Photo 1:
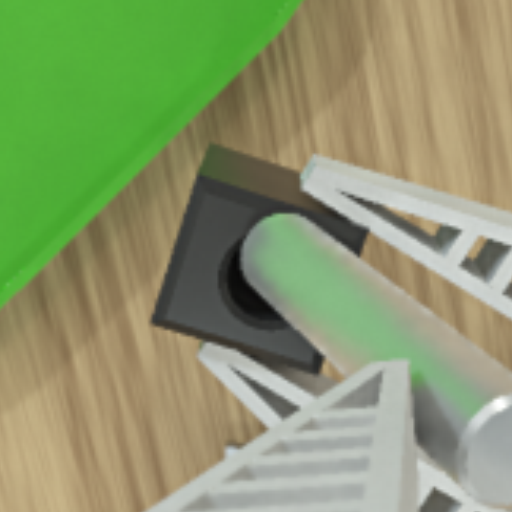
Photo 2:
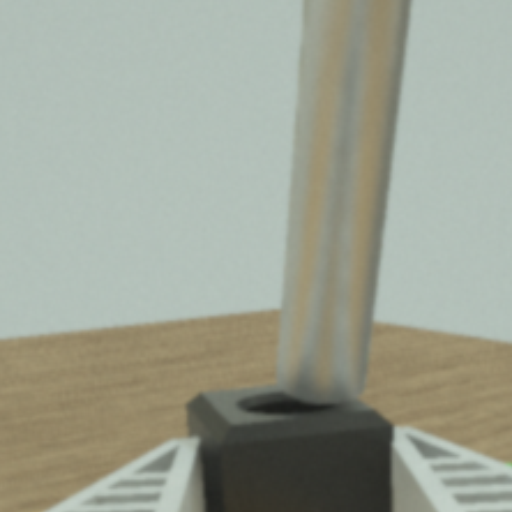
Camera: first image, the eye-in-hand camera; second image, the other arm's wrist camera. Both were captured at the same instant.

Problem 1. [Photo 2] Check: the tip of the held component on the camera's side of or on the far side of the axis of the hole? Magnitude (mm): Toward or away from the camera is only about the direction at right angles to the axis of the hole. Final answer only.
1.2 mm to the far side
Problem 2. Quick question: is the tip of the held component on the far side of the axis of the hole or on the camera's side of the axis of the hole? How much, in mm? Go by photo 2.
1.2 mm to the far side
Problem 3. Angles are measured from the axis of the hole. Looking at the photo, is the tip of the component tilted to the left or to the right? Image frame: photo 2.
To the left.
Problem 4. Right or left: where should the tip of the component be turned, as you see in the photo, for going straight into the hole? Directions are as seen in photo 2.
right
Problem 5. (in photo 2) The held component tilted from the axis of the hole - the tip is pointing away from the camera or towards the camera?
Away
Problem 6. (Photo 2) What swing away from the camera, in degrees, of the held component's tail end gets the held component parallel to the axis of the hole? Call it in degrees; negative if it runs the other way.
17
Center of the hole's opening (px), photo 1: [270, 280]
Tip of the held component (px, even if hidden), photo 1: [281, 254]
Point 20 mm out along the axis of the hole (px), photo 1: [268, 308]
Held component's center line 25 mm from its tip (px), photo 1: [331, 296]
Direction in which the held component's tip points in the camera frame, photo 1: [-0.41, -0.31, 0.86]
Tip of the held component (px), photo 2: [320, 386]
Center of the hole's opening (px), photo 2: [288, 402]
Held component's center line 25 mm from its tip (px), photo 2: [334, 243]
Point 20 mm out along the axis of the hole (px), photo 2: [282, 280]
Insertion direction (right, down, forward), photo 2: [0.06, 0.97, 0.24]
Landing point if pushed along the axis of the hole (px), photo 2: [320, 399]
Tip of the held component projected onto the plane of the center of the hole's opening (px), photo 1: [281, 251]
